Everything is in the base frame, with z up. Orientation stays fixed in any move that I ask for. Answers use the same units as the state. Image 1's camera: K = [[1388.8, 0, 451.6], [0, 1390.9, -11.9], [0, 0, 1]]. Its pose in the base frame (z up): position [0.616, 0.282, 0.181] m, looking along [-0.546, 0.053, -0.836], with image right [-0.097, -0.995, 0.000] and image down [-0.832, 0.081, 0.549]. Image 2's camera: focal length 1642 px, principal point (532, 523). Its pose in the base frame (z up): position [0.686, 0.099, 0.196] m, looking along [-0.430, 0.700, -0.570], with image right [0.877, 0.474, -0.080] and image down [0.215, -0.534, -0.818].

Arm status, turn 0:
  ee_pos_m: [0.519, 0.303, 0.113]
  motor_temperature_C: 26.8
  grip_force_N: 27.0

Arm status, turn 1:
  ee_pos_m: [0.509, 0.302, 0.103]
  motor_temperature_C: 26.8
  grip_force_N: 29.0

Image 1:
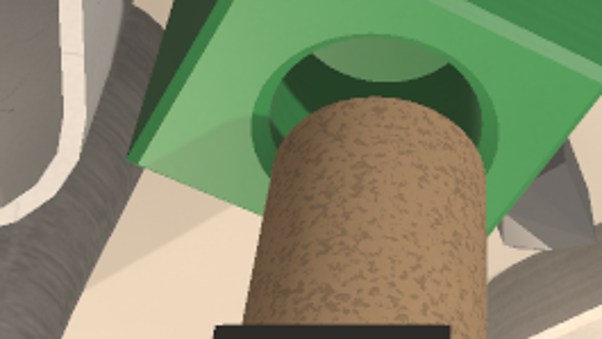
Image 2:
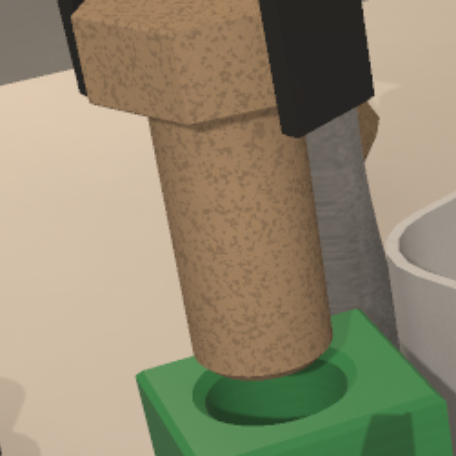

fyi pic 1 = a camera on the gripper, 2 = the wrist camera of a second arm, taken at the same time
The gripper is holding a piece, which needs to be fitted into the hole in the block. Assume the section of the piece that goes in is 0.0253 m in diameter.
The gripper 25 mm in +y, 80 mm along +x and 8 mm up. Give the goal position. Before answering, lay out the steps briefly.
Now at [0.509, 0.302, 0.103]
Move by [0.080, 0.025, 0.008]
x: 0.509 + 0.080 = 0.589
y: 0.302 + 0.025 = 0.327
z: 0.103 + 0.008 = 0.111
Answer: [0.589, 0.327, 0.111]

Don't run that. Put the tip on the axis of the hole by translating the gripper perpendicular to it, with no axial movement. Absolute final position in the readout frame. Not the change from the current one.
[0.509, 0.303, 0.103]

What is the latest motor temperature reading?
26.8 C
